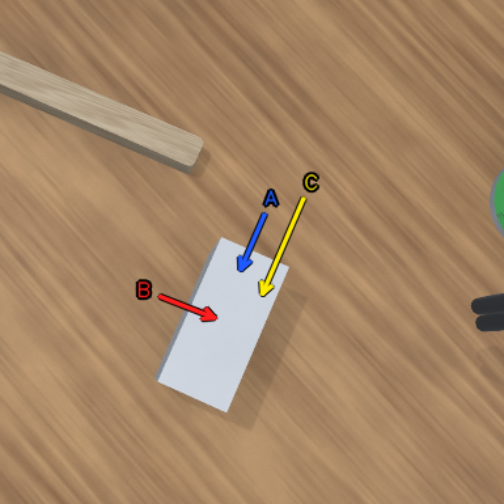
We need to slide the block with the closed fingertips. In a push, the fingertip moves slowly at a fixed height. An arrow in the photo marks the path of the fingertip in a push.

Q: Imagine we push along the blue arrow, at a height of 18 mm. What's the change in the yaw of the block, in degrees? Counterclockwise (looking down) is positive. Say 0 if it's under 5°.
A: 0
